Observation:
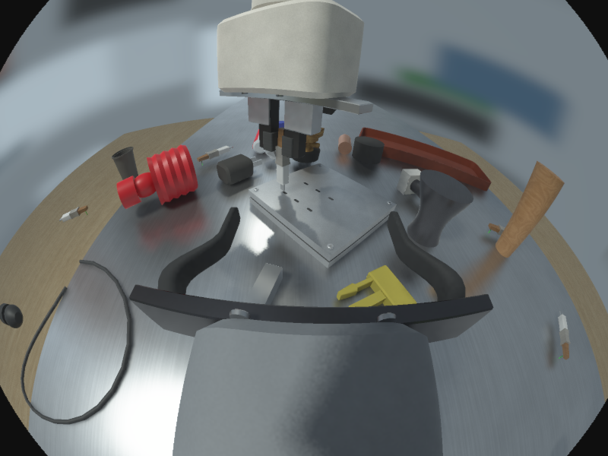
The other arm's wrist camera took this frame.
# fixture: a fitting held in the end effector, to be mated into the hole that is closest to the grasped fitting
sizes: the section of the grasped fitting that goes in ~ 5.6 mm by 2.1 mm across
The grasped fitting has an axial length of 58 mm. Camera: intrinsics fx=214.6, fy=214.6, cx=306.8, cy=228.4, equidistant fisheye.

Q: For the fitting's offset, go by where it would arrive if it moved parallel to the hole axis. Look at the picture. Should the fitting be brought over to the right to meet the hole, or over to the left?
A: right
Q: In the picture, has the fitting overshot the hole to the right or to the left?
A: It has overshot to the left.
